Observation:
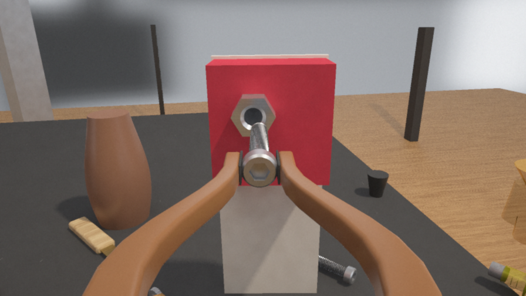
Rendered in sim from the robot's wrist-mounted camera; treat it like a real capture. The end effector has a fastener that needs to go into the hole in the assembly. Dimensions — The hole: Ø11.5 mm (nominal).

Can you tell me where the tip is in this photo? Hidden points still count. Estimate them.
(259, 130)
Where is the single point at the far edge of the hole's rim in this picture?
(252, 126)
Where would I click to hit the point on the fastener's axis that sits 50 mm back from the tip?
(259, 163)
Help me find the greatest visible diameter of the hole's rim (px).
19 px
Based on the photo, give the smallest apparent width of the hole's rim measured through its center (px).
18 px
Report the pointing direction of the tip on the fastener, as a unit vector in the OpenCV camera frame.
[-0.01, -0.33, 0.94]
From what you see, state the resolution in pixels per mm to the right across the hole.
1.7
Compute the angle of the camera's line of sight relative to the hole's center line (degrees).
15 deg
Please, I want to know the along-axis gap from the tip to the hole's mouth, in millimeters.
10.4 mm
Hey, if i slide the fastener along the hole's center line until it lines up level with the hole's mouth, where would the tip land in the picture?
(259, 125)
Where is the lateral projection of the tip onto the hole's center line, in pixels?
(252, 122)
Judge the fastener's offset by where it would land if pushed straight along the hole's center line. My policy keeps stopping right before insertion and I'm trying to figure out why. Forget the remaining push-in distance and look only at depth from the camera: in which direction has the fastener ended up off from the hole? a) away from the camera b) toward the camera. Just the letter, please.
a
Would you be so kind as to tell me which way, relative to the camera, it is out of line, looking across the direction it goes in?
Away from the camera
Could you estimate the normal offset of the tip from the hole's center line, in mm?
6.0 mm
